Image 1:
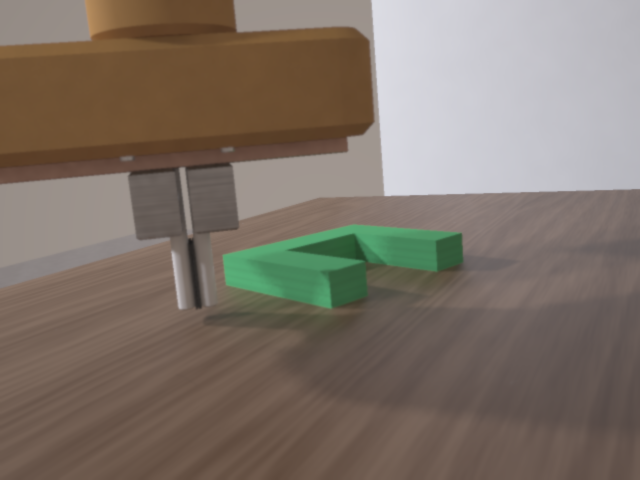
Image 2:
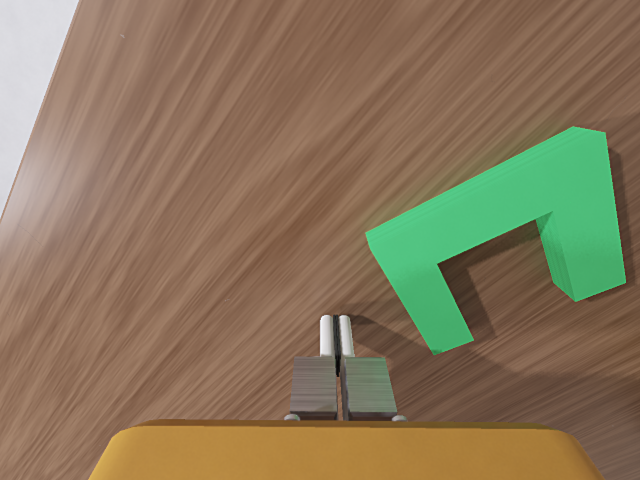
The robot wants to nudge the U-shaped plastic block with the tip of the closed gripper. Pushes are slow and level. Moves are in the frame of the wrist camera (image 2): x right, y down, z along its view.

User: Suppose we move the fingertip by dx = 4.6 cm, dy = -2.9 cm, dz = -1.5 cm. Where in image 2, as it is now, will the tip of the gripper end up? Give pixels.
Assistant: (434, 272)

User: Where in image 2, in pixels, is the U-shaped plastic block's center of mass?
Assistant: (489, 246)

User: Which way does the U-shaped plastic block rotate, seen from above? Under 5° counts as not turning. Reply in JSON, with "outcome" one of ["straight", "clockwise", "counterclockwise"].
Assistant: {"outcome": "straight"}
